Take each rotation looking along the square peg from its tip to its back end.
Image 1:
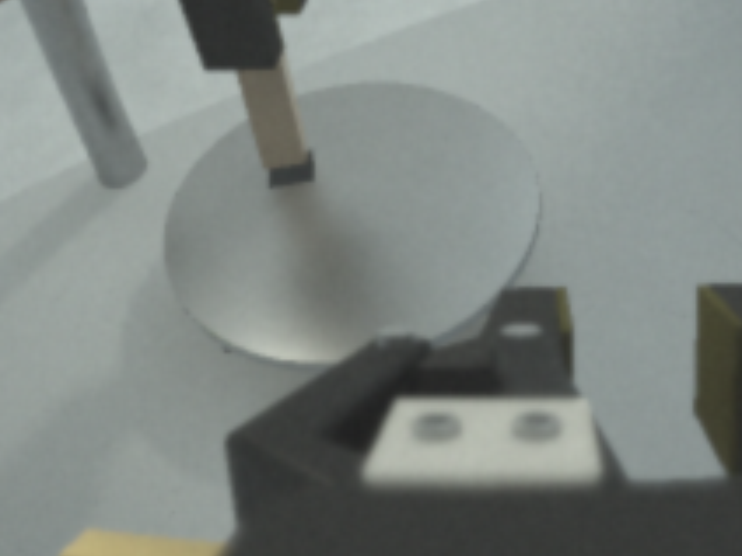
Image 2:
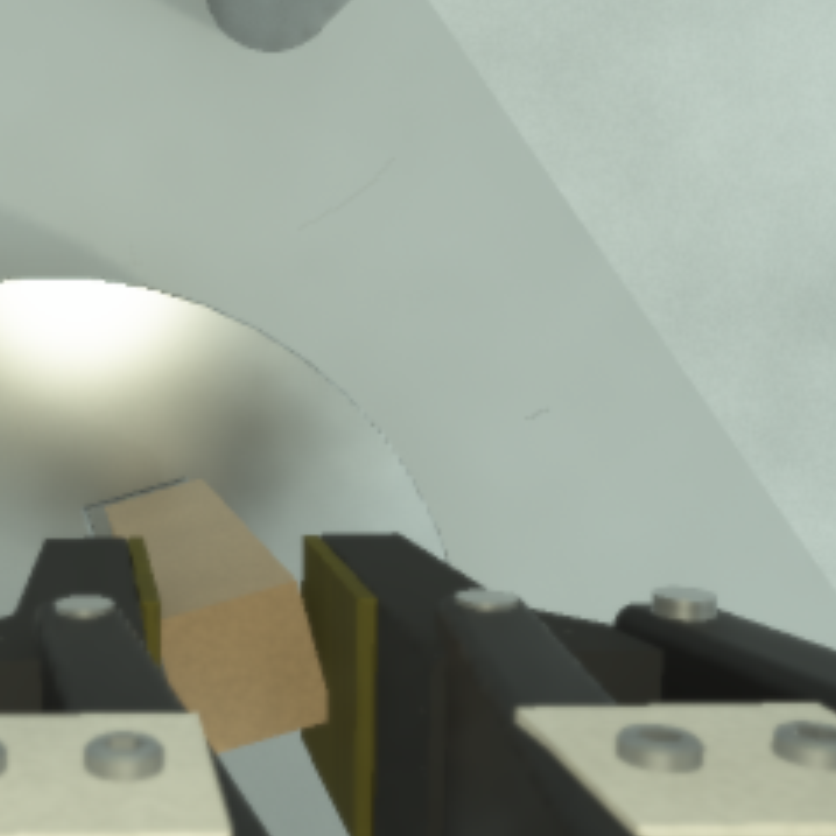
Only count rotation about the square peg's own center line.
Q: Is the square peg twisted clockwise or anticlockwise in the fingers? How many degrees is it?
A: 15° clockwise
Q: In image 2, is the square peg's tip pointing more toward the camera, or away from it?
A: Away
